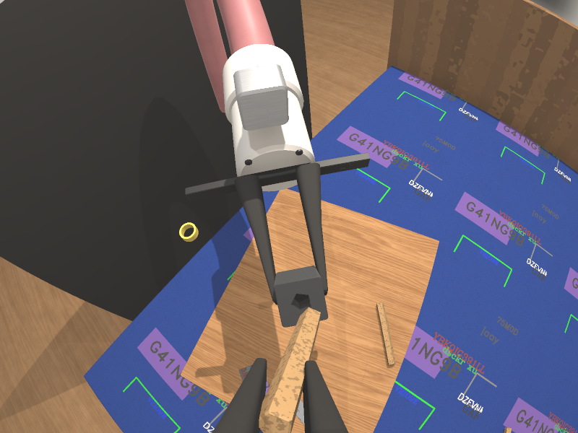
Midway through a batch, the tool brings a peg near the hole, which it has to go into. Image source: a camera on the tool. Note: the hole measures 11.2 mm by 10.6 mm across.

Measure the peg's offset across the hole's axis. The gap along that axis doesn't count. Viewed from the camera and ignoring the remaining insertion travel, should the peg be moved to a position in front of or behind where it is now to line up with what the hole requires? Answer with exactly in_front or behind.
in_front

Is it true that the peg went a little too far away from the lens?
Yes

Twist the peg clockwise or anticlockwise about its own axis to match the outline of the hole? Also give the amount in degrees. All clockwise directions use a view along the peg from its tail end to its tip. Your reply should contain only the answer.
Anticlockwise, 16.1°

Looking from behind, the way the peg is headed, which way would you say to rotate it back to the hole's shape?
Counterclockwise.
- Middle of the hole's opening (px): [301, 302]
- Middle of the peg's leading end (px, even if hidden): [311, 316]
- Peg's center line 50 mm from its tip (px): [295, 365]
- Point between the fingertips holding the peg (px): [285, 375]
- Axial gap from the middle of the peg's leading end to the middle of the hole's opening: 11 mm
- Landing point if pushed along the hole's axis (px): [309, 310]
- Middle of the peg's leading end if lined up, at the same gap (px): [302, 308]
